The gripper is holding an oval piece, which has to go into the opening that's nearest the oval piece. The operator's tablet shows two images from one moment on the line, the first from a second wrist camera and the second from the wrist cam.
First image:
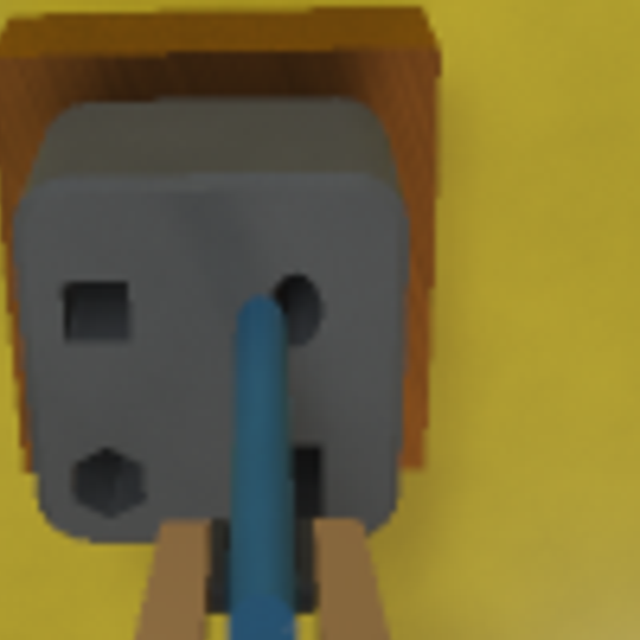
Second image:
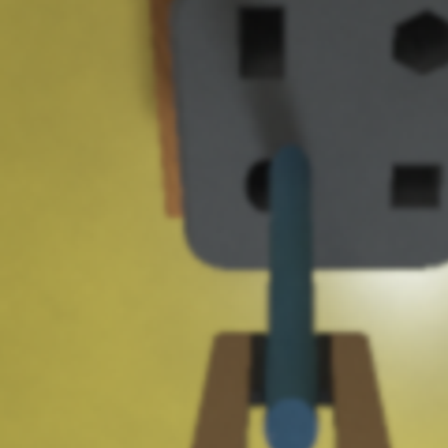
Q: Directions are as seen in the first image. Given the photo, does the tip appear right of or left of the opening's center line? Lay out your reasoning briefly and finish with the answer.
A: Tip at (261, 331), opening at (295, 310)
Gap along the axis ≈ 0.2 mm
Pushed straight in, it lands at (261, 331)
Its miss has a component of 35.0 px left
Scale that way ≈ 6.3 px/mm
Offset = 35.0 / 6.3 = 5.6 mm
So: Left

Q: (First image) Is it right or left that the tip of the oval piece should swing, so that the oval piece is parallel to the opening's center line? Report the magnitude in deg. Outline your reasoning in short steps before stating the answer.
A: Tip at (261, 331)
50 mm back along its center line: (261, 508)
If it were straight, that would be at (261, 508)
The difference has a component of 0.0 px right
At about 7.74 px/mm, that's 0.0 / 7.74 = 0.0 mm
Its back end leans asin(0.0 / 50) = 0° that way
So: 0°

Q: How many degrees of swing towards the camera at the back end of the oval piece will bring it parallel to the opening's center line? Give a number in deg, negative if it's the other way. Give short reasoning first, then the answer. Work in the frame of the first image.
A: Tip at (261, 331)
50 mm back along its center line: (261, 508)
If it were straight, that would be at (261, 508)
The difference has a component of 0.0 px away from the camera
At about 6.37 px/mm, that's 0.0 / 6.37 = 0.0 mm
Its back end leans asin(0.0 / 50) = 0° that way
So: 0

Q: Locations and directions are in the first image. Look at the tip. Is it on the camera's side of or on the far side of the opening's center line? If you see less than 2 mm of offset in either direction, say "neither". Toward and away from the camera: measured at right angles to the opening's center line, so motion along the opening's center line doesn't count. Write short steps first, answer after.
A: The first image: tip at (261, 331), opening at (295, 310)
The second image: tip at (291, 171), opening at (264, 186)
Let g be the gap along the axis, d the offset away from the first image's camera, and s the offset to the right in the first image
s ≈ -5.6 mm
In the first image it looks 3.0 mm out along the axis: 0.45 g + 0.89 d + 0.02 s = 3.0
In the second image it looks -3.2 mm out along the axis: 0.51 g - 0.86 d + 0.07 s = -3.2
Solving: g = 0.2 mm, d = 3.4 mm
So: Far side

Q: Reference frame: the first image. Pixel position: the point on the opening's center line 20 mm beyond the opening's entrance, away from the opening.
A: (298, 371)

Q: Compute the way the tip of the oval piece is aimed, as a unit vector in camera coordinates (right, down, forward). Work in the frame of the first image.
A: [0.07, -0.37, 0.93]

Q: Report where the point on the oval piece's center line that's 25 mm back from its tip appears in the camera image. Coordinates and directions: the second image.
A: (291, 238)

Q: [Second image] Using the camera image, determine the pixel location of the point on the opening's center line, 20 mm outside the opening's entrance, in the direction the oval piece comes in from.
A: (262, 239)

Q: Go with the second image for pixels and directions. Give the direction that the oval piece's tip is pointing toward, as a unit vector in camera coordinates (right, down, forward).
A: [0.00, -0.64, 0.77]

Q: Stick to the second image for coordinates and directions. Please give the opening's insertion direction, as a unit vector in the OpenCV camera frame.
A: [0.00, -0.64, 0.77]

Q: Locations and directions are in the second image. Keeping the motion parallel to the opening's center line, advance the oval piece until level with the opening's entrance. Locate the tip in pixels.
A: (291, 171)
